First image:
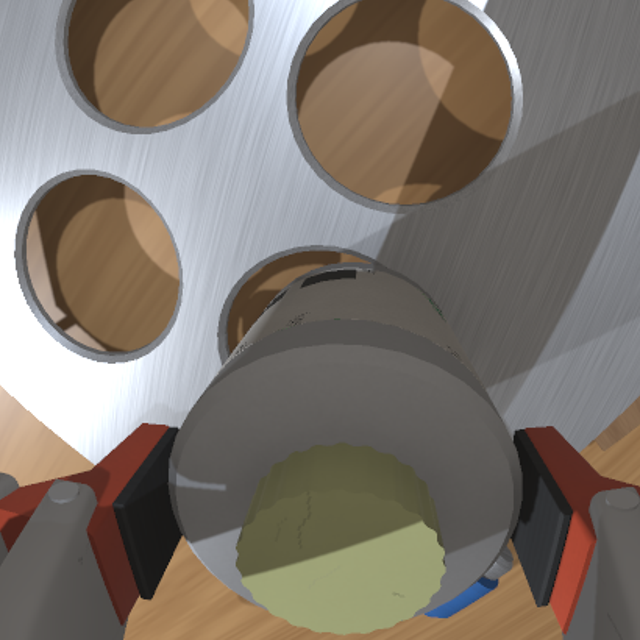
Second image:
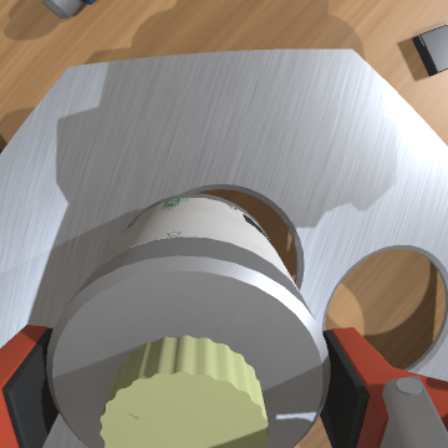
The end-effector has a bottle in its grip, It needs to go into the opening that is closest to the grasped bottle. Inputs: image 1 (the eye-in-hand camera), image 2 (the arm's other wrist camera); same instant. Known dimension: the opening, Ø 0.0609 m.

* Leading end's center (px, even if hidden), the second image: (194, 271)
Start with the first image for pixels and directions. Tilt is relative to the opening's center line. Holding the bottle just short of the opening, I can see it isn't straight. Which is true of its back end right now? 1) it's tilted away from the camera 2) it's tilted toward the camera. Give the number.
2
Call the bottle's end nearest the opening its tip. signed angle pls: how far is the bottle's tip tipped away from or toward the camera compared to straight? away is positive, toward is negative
+6°
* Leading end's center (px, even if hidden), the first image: (353, 359)
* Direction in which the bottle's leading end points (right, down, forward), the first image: [0.00, -0.17, 0.99]
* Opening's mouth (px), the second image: (220, 269)
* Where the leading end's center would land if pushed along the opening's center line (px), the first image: (353, 351)
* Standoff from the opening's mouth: 5.4 mm
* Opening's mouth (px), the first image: (321, 349)
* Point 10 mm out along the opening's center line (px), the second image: (222, 276)
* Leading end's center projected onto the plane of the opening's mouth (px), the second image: (194, 268)
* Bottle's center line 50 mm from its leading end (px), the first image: (347, 445)
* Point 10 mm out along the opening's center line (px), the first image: (318, 364)
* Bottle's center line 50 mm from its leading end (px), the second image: (190, 338)
